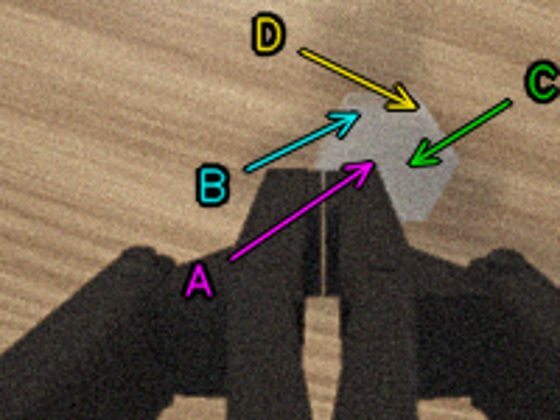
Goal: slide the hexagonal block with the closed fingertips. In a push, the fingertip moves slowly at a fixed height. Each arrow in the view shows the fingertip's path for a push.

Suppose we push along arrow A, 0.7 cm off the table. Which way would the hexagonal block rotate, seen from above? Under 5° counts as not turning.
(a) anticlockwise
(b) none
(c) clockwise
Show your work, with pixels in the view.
The push goes from [231, 259] to [370, 164].
In the view, it goes mostly right.
The center of mass is at [385, 156].
The push's line passes through the center of mass.
Pushing right, through the center of mass, slides it with almost no turn.
Answer: b
